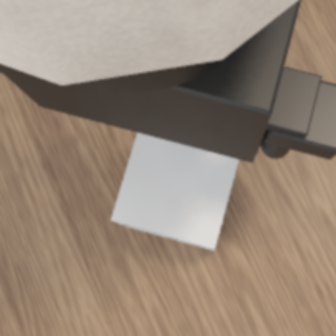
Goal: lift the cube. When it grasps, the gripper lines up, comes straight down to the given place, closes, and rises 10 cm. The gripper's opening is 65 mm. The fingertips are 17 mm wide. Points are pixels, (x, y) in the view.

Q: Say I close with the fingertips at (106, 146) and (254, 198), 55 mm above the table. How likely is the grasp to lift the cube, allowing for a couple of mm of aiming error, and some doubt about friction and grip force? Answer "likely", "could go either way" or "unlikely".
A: unlikely
